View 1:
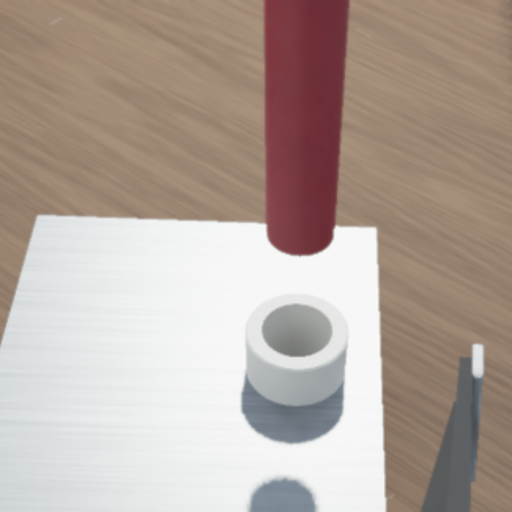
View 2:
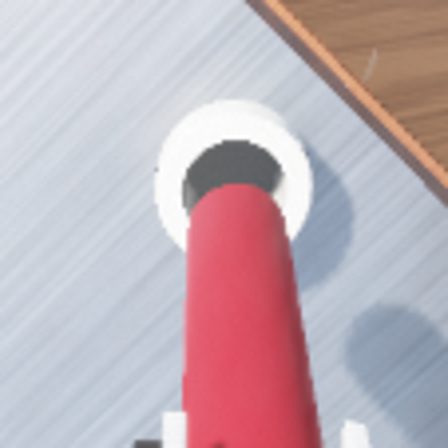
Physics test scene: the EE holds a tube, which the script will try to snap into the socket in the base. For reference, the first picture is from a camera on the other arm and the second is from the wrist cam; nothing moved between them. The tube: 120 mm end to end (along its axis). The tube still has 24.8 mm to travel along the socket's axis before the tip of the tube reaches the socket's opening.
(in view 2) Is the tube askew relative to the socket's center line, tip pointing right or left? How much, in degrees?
0°
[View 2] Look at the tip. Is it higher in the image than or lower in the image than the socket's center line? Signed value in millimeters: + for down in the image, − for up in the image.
-0.2
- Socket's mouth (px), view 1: (297, 329)
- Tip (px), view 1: (300, 233)
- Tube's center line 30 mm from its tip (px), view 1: (304, 82)
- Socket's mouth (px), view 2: (234, 191)
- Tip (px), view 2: (237, 233)
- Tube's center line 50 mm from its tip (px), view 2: (244, 345)
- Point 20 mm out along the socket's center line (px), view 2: (237, 225)
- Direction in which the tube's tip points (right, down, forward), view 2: [0.15, -0.33, 0.93]
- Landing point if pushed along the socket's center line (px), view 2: (232, 190)
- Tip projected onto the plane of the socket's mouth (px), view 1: (297, 328)
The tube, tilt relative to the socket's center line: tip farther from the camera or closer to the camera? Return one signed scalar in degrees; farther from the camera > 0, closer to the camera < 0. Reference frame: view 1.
0
